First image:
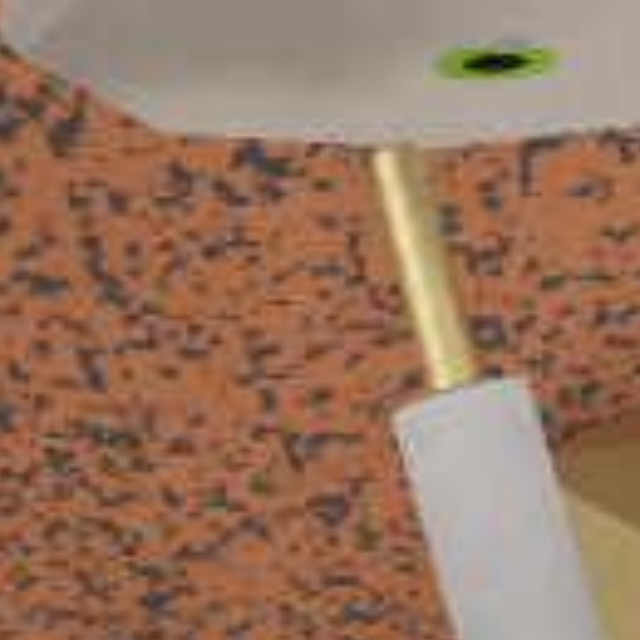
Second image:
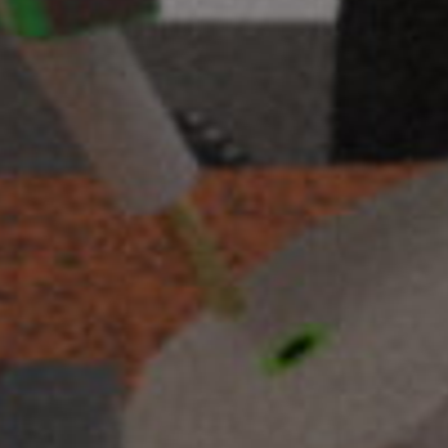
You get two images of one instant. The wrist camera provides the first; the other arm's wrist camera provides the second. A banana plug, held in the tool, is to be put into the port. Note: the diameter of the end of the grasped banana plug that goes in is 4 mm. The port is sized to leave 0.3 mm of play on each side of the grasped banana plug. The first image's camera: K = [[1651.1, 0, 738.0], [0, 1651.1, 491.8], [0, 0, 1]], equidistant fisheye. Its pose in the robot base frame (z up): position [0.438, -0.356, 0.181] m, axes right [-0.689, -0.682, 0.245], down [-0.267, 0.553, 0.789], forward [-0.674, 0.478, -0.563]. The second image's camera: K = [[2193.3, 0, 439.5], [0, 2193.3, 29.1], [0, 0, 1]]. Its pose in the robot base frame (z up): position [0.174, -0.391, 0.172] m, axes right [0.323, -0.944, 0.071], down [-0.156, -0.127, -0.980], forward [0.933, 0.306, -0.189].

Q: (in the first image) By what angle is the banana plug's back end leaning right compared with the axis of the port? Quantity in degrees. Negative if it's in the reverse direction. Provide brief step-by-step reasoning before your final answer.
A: Leading end at [391, 148]
30 mm back along its center line: [508, 567]
If it were straight, that would be at [419, 584]
The difference has a component of 89.8 px right
At about 14.78 px/mm, that's 89.8 / 14.78 = 6.1 mm
Its back end leans asin(6.1 / 30) = 12° that way, so its leading end points left
=> 12
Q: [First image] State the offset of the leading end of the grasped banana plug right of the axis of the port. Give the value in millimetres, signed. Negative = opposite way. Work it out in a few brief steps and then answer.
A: Leading end at [391, 148], port at [495, 62]
Gap along the axis ≈ 5.0 mm
Pushed straight in, it lands at [388, 79]
Its miss has a component of 107.4 px left
Scale that way ≈ 14.46 px/mm
Offset = 107.4 / 14.46 = 7.4 mm
=> -7.4
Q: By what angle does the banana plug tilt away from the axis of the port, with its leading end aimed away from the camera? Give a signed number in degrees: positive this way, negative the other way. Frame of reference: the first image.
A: 2
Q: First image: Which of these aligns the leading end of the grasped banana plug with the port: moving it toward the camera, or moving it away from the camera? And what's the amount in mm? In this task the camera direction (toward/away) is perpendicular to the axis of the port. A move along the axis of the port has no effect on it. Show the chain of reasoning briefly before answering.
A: The first image: leading end at [391, 148], port at [495, 62]
The second image: leading end at [233, 311], port at [295, 349]
Let g be the gap along the axis, d the offset away from the first image's camera, and s the offset to the right in the first image
s ≈ -7.4 mm
In the first image it looks 5.4 mm out along the axis: 0.96 g + 0.28 d + 0.01 s = 5.4
In the second image it looks -3.2 mm across the axis (right is positive): -0.99 d + 0.1 s = -3.2
Solving: g = 5.0 mm, d = 2.5 mm
=> Toward, 2.5 mm
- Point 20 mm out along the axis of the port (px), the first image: [513, 351]
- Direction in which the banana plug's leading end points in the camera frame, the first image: [-0.28, -0.96, 0.01]
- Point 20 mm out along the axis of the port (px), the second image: [195, 203]
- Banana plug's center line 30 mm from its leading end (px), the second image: [105, 99]
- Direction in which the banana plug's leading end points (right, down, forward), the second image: [0.40, 0.79, 0.47]
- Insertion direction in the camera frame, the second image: [0.51, 0.81, 0.29]
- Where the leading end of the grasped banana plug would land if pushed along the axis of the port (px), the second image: [257, 346]
